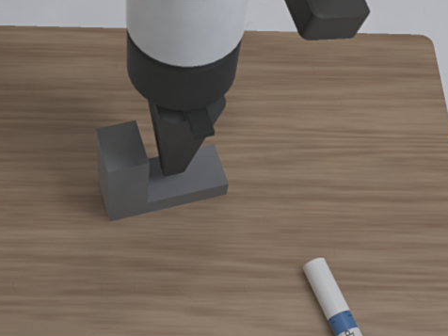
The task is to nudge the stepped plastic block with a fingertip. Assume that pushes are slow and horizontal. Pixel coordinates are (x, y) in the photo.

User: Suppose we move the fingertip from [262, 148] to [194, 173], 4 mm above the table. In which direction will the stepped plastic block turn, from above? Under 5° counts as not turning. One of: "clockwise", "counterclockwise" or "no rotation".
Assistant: no rotation
